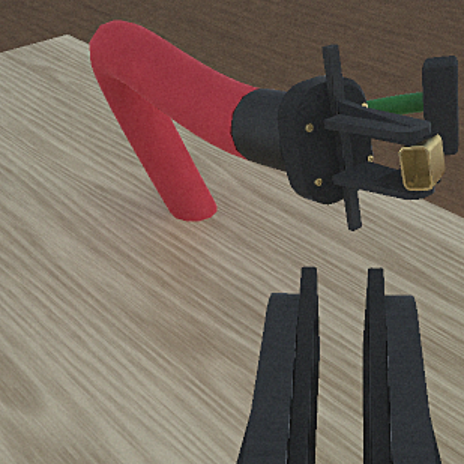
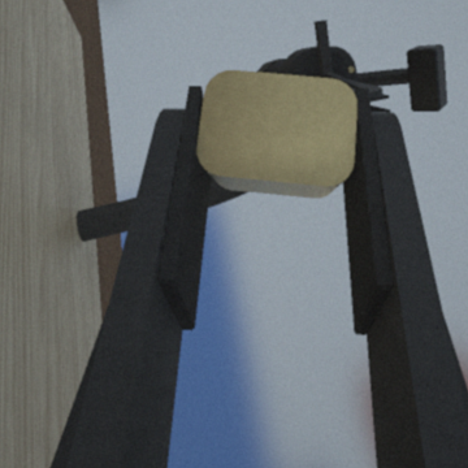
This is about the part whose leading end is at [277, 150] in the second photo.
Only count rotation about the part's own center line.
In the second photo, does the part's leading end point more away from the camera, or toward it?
away

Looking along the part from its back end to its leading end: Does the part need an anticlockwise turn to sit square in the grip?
yes

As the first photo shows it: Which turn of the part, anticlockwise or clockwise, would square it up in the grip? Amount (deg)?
4° clockwise

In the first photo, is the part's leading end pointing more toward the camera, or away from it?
toward
